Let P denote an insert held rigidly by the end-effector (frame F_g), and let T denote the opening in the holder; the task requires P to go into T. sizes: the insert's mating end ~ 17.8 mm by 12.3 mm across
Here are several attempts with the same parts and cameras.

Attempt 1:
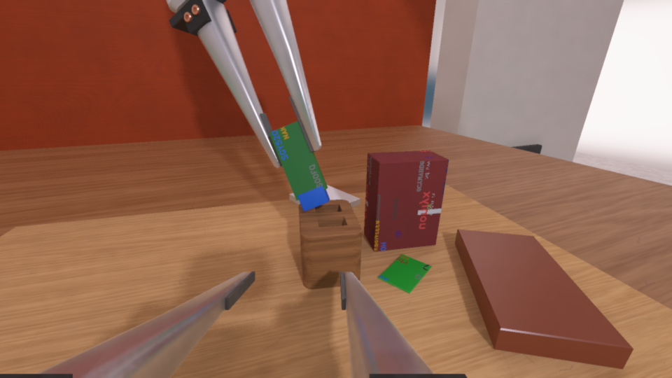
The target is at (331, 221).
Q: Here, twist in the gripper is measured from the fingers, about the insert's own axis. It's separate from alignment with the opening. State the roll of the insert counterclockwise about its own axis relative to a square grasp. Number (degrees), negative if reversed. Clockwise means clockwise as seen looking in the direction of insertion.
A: +22

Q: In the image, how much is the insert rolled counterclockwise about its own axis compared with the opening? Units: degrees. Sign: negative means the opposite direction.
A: -8

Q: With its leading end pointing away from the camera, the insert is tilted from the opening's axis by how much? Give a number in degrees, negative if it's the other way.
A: -19
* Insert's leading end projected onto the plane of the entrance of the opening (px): (317, 213)
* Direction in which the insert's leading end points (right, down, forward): [0.37, 0.93, 0.05]

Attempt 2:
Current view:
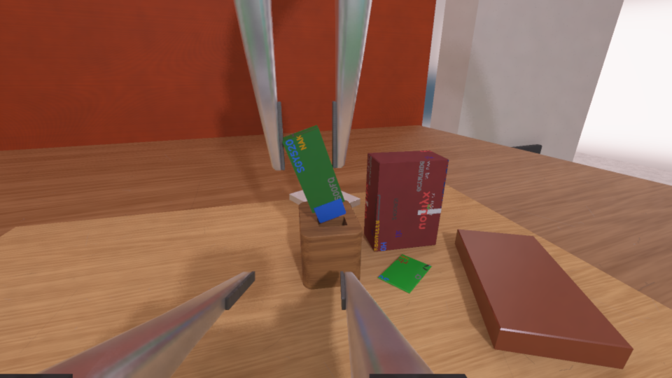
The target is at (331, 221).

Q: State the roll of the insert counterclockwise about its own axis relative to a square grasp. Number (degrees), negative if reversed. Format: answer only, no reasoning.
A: 0

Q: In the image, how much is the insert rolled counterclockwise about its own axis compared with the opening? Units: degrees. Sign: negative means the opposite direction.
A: 0

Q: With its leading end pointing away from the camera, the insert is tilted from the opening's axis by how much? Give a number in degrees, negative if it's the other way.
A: +4
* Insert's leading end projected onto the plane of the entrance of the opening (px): (331, 220)
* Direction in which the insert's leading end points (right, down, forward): [0.31, 0.85, 0.42]

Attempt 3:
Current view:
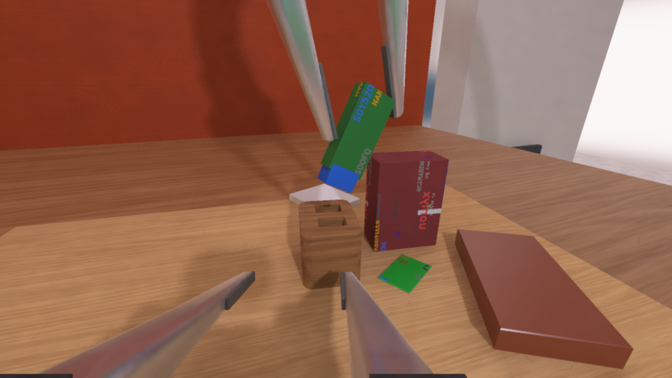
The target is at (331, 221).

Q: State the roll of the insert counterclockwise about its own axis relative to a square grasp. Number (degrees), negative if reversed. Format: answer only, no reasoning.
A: +2

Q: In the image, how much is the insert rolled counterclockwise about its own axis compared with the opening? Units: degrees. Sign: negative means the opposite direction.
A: +16

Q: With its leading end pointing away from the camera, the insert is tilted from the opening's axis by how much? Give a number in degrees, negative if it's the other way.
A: -15
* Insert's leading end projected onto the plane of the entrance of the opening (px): (333, 232)
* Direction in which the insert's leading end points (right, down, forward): [-0.41, 0.91, 0.10]
